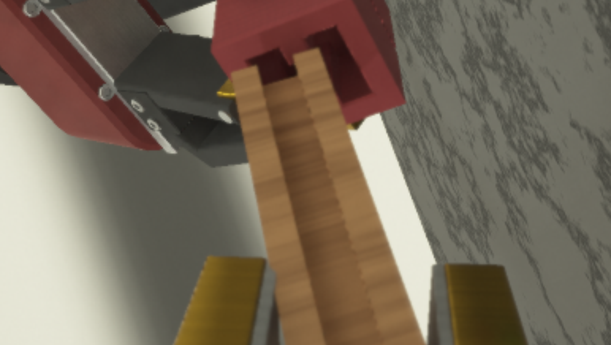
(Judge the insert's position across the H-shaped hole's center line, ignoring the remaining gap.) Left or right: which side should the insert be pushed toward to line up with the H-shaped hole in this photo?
right
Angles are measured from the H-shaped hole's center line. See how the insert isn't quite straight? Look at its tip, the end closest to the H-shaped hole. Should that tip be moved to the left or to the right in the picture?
Right
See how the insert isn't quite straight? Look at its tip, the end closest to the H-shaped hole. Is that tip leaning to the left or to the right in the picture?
Left
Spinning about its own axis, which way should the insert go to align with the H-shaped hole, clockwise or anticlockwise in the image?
It should go anticlockwise.
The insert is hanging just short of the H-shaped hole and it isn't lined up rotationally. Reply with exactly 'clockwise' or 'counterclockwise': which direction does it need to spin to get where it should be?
counterclockwise
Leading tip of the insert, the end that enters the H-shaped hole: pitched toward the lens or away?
Away
